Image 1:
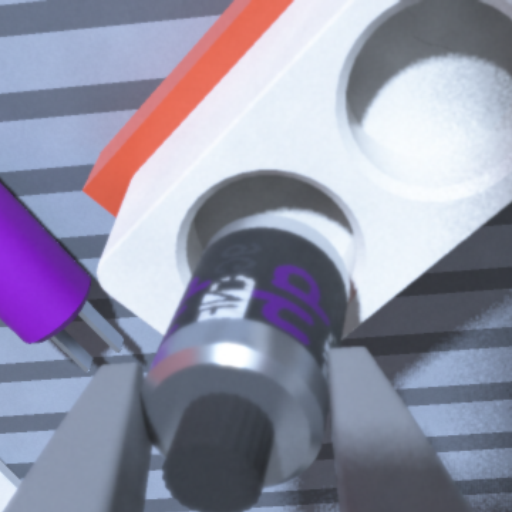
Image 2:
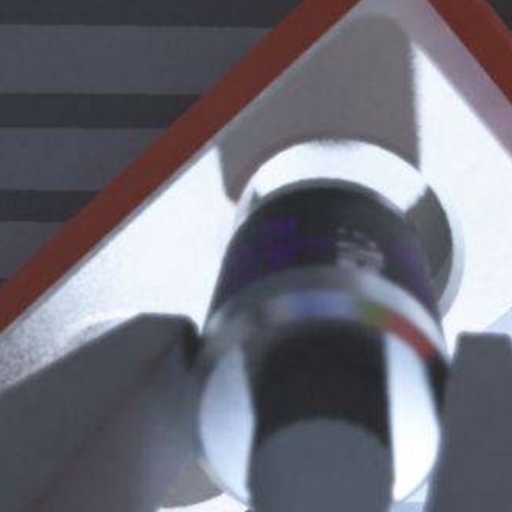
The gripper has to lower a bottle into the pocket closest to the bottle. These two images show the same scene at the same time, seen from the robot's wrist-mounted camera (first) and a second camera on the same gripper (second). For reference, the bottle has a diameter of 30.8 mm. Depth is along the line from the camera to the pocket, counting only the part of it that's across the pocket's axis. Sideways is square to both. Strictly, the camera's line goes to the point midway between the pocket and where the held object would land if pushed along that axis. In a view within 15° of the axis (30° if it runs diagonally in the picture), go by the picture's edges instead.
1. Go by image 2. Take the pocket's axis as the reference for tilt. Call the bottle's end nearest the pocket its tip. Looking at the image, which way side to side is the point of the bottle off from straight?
Left

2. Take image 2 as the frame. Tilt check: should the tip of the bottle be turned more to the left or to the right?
right

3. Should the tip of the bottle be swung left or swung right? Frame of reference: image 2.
It should be swung right.

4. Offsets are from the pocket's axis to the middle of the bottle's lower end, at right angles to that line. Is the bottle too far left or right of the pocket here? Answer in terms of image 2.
left

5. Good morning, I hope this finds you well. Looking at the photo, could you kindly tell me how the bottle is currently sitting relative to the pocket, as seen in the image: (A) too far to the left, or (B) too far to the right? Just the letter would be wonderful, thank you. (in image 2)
A
